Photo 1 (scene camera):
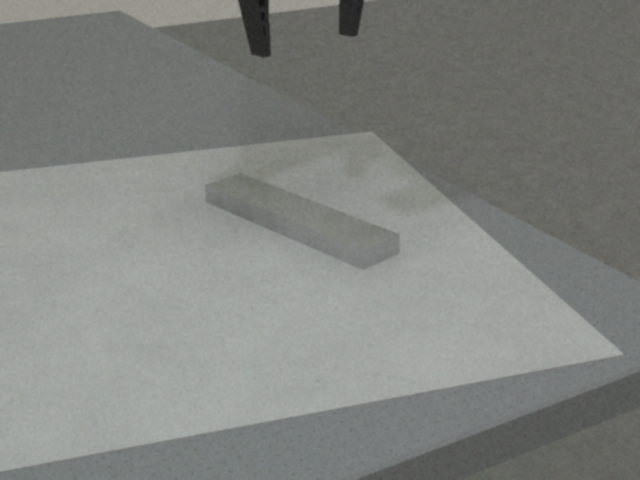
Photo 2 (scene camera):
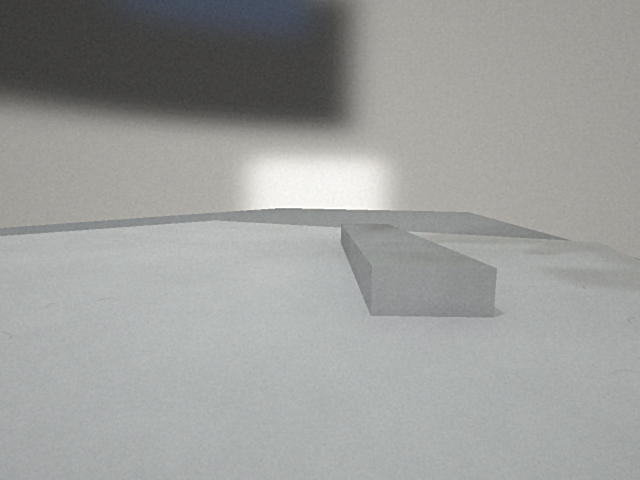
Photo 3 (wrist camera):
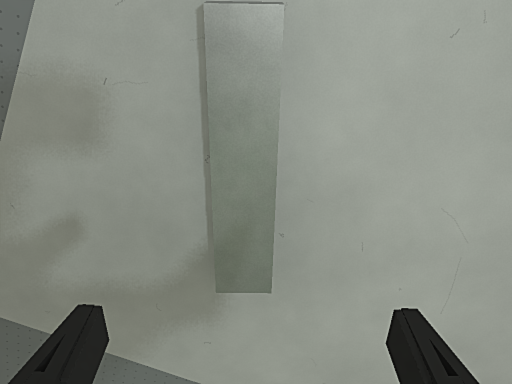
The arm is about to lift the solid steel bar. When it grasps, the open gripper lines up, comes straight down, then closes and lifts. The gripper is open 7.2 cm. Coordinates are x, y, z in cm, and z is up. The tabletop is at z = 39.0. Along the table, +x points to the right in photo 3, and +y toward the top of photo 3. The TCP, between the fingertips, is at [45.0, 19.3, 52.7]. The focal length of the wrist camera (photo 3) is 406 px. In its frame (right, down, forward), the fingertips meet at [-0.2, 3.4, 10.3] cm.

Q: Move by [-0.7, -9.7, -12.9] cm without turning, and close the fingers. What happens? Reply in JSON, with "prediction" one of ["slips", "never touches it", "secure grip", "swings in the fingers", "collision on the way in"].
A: {"prediction": "swings in the fingers"}

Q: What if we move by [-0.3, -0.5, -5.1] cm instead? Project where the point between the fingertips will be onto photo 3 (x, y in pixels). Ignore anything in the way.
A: [241, 228]

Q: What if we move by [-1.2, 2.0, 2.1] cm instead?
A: [178, 334]

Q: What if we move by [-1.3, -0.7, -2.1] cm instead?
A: [206, 288]
